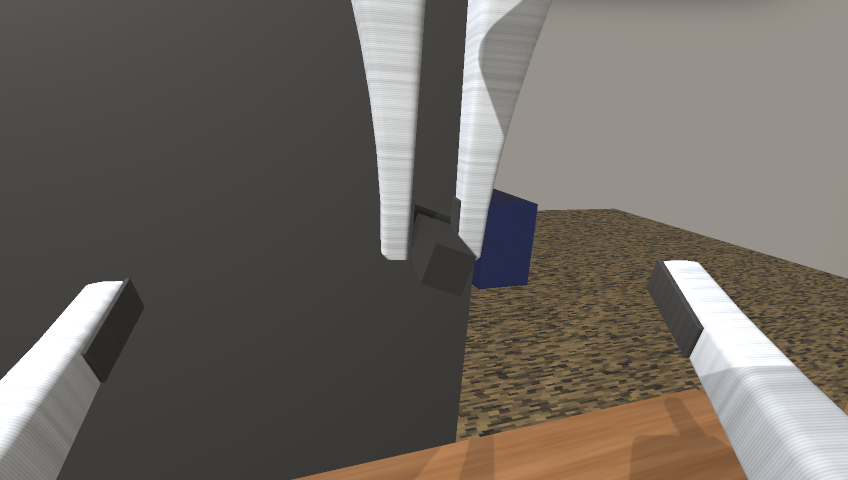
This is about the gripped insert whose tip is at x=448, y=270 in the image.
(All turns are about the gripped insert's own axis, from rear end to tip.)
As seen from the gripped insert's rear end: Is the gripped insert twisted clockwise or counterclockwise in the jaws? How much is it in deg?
17 degrees counterclockwise
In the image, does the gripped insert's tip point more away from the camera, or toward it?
toward
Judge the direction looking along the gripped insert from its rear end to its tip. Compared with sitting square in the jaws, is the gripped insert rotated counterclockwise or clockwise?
counterclockwise
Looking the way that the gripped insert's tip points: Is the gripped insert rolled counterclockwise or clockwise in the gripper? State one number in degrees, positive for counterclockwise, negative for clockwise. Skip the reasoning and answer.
+17
